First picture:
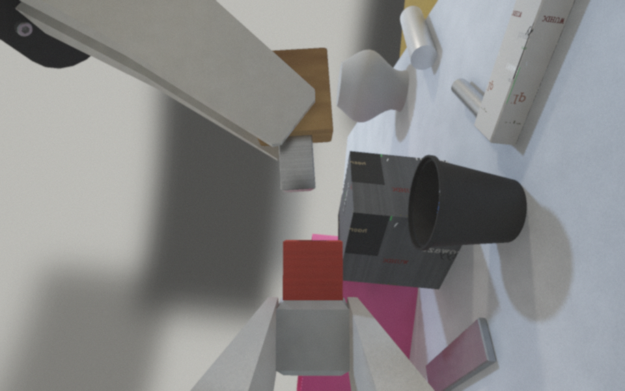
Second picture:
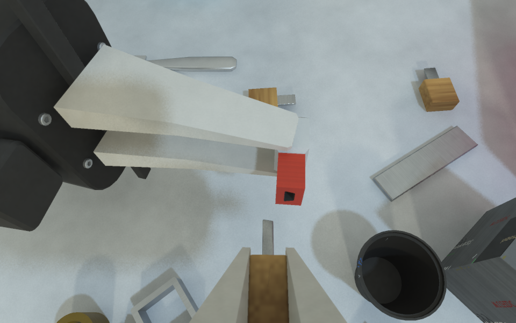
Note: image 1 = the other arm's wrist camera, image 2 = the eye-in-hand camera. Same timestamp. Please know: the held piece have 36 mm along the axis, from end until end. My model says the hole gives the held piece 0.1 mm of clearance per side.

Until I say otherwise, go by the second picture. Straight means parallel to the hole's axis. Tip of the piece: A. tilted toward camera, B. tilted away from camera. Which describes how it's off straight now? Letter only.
B
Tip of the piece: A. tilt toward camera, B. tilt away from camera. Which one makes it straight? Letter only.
A
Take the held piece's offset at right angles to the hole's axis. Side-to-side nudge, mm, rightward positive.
7.5 mm
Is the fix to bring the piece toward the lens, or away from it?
Away from the lens, 3.9 mm.
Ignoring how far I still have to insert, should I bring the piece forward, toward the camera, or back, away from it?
I should bring it back.
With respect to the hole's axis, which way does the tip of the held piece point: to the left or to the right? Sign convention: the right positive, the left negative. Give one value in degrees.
-4
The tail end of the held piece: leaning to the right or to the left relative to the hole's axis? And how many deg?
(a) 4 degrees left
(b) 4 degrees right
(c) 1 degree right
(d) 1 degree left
b
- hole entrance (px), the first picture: [312, 240]
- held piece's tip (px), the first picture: [298, 190]
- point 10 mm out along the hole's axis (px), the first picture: [312, 204]
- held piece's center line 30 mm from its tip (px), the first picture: [292, 82]
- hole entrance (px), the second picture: [289, 196]
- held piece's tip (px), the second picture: [268, 224]
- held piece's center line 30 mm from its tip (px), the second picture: [268, 316]
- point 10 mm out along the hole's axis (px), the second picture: [288, 220]
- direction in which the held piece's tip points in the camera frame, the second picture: [0.02, -0.82, 0.58]
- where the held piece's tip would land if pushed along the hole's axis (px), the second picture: [270, 191]
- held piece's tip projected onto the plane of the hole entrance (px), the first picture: [298, 241]
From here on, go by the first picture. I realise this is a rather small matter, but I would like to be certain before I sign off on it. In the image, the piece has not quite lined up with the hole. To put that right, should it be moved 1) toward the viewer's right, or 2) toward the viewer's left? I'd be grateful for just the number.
1
